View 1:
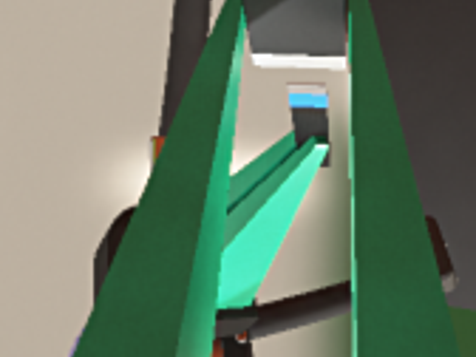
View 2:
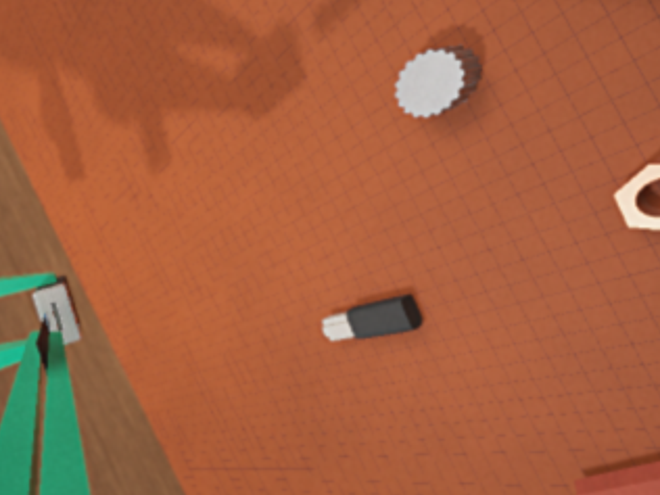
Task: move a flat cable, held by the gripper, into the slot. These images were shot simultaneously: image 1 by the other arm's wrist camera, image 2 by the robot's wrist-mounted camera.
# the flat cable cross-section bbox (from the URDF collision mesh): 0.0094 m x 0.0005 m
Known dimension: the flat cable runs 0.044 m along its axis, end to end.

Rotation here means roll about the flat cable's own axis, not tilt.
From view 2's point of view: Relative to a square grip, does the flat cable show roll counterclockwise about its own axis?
Yes
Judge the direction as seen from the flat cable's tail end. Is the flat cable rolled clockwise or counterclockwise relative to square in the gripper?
Counterclockwise
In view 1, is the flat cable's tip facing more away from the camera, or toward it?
Toward
